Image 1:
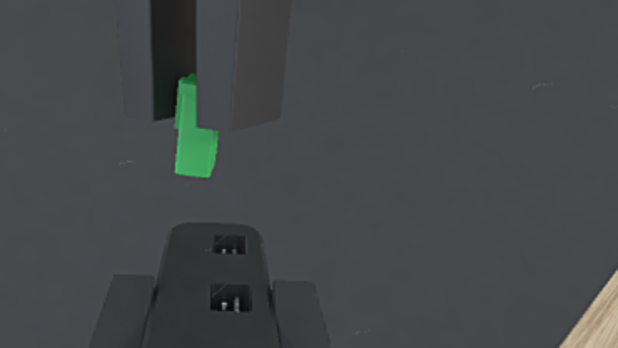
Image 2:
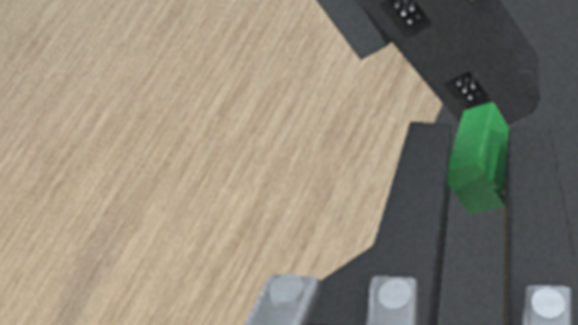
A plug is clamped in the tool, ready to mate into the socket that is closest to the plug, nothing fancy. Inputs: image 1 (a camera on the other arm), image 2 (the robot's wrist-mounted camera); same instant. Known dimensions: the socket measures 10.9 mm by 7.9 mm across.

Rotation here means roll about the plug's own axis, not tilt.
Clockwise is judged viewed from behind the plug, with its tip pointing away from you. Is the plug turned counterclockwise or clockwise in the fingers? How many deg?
29° counterclockwise
